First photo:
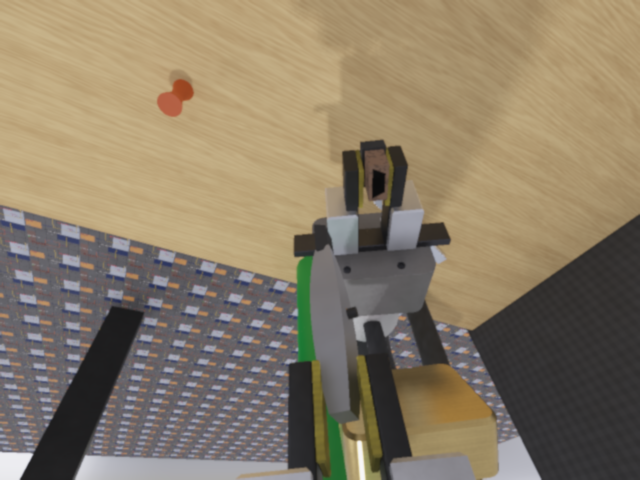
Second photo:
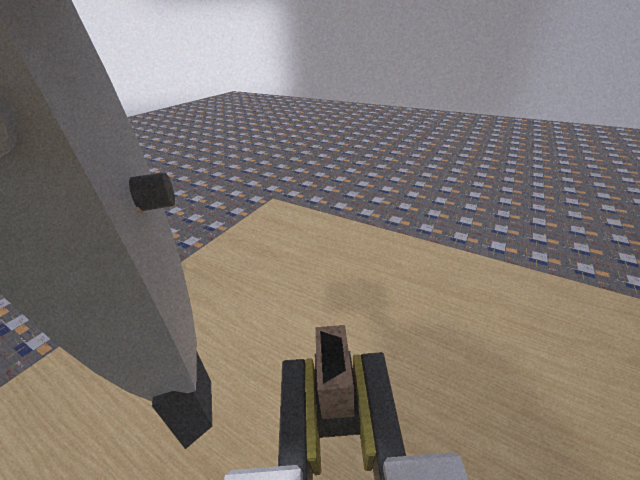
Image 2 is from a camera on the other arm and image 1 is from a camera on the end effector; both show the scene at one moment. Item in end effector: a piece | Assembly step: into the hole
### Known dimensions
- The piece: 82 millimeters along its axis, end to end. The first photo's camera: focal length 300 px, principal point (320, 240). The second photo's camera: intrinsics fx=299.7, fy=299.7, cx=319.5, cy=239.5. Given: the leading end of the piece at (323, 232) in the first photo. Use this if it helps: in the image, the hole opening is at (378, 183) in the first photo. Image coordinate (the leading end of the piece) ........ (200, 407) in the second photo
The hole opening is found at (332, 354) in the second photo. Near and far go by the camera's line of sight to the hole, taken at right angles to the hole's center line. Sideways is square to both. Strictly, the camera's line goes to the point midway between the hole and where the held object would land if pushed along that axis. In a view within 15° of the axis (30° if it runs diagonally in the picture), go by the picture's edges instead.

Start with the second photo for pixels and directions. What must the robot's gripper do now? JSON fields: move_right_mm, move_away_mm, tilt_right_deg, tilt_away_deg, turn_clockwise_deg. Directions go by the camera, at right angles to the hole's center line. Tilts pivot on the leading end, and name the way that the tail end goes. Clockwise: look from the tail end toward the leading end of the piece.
{"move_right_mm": 32.8, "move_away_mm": 7.4, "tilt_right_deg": -2, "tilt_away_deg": 2, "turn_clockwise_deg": 15}

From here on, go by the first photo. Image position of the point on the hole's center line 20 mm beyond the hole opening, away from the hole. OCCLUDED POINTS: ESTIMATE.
(386, 207)

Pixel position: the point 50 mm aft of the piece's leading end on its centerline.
(333, 320)

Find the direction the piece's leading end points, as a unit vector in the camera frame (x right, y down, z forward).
[-0.07, -0.67, 0.74]

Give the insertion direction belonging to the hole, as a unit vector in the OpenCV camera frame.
[-0.02, -0.66, 0.75]

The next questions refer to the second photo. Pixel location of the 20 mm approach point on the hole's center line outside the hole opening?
(328, 305)

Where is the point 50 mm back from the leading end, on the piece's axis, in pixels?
(76, 192)

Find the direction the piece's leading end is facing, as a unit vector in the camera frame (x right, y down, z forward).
[0.03, 0.80, 0.60]

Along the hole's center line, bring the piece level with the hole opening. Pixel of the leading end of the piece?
(216, 433)

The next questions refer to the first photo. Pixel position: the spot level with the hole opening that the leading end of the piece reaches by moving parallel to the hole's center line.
(323, 218)

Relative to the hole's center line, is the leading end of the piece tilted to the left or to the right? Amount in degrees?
Left, 2°
